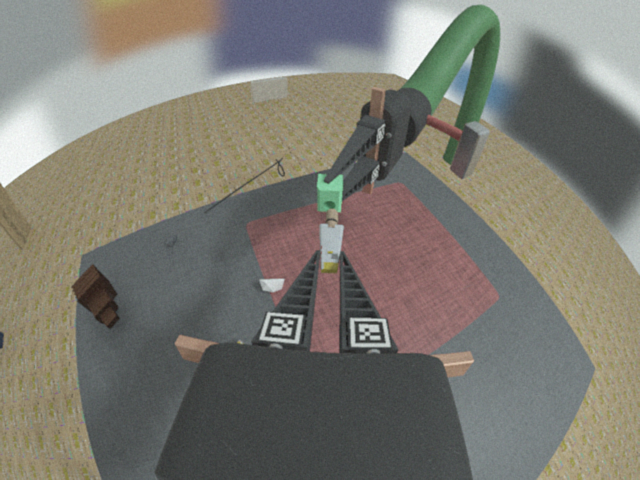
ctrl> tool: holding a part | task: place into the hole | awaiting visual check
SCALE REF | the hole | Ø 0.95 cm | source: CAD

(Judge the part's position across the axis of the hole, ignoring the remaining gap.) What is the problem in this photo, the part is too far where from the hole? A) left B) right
B
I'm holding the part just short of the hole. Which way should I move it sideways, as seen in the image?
Left.
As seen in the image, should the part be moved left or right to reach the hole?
Left
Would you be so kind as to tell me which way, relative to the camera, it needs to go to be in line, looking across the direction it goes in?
Toward the camera
